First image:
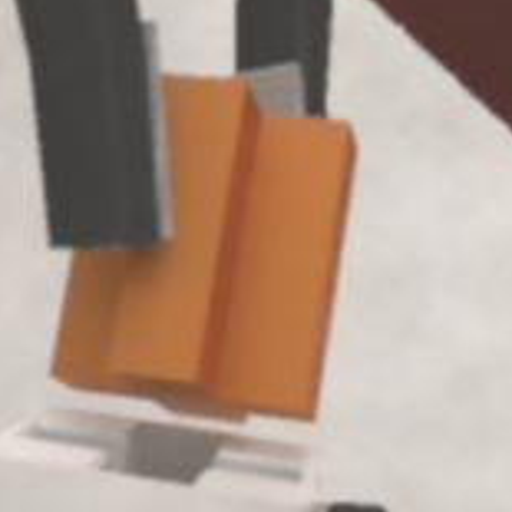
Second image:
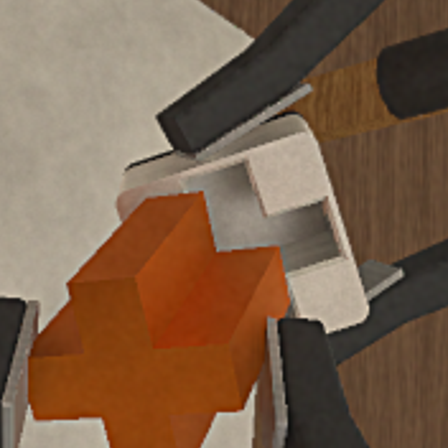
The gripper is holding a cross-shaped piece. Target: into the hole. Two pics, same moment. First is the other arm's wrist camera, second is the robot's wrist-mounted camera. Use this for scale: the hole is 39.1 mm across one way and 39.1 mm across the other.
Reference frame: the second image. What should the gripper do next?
Tilt the cross-shaped piece's tail end 16 degrees right and 4 degrees toward the camera, pivoting on its leading end. Turn it 7 degrees counterclockwise, as seen from its tail end. Shift the cross-shaped piece 11 mm right and 3 mm toward the camera. Then push it straight in.

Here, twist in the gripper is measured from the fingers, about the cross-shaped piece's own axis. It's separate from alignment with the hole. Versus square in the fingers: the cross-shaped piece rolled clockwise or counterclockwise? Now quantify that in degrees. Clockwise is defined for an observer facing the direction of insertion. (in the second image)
counterclockwise, 17 degrees
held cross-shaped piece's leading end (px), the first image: [182, 400]
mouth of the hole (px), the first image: [164, 450]
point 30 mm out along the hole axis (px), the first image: [193, 239]
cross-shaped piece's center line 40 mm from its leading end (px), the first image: [226, 145]
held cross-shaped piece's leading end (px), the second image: [194, 282]
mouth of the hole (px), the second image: [243, 258]
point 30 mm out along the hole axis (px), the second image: [251, 308]
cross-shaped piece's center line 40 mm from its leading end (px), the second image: [132, 375]
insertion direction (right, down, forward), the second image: [0.01, -0.27, 0.96]
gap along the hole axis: 6 mm
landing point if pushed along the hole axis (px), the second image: [193, 273]
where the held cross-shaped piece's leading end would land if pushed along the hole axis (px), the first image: [177, 437]
